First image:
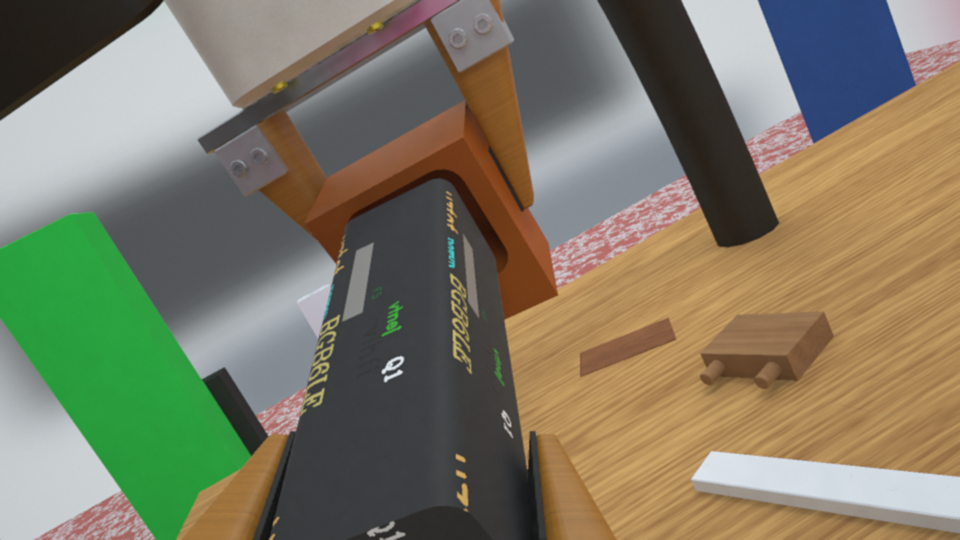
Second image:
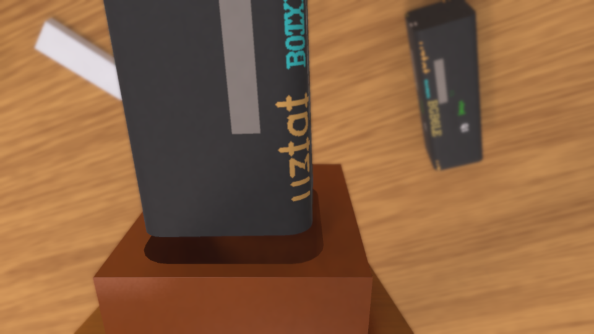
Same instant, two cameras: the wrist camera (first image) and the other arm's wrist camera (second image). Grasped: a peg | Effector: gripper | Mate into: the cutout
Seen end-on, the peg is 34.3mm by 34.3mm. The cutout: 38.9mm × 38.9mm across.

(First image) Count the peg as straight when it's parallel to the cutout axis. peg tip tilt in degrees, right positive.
-4
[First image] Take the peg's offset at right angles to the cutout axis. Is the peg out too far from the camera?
No
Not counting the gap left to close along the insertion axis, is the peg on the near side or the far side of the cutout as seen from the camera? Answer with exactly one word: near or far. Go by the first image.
near
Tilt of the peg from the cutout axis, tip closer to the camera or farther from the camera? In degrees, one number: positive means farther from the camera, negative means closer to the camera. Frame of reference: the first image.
-1
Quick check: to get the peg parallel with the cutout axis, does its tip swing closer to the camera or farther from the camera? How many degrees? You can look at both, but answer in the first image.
1° farther
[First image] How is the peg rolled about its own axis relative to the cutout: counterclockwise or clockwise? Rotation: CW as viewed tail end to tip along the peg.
clockwise
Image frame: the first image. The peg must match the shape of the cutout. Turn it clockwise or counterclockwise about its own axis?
counterclockwise
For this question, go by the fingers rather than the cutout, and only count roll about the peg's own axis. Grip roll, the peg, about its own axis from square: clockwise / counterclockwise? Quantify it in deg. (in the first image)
27° counterclockwise
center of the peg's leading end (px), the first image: [421, 247]
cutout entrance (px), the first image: [428, 244]
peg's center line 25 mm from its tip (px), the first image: [420, 296]
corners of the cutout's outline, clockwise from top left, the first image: [336, 221], [451, 160], [516, 265], [408, 316]
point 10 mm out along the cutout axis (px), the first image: [426, 261]
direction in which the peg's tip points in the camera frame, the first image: [-0.06, -0.53, 0.84]
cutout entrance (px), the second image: [241, 216]
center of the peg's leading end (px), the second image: [239, 199]
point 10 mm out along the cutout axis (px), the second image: [239, 179]
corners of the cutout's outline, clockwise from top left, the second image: [183, 184], [316, 184], [325, 264], [133, 264]
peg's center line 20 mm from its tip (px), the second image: [231, 116]
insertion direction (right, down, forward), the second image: [0.00, 0.93, 0.38]
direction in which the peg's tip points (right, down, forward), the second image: [0.04, 0.94, 0.33]
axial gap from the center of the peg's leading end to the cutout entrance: 6.1 mm
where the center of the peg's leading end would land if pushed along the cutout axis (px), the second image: [241, 222]
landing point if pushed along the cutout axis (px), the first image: [423, 237]
